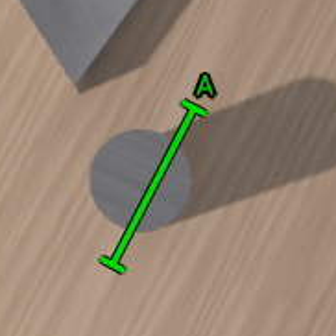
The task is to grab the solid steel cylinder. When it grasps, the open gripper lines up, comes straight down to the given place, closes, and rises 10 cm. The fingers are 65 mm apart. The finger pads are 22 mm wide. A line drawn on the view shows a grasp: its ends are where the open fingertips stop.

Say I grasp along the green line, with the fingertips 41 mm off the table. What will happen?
It's held firmly, and lifts cleanly.
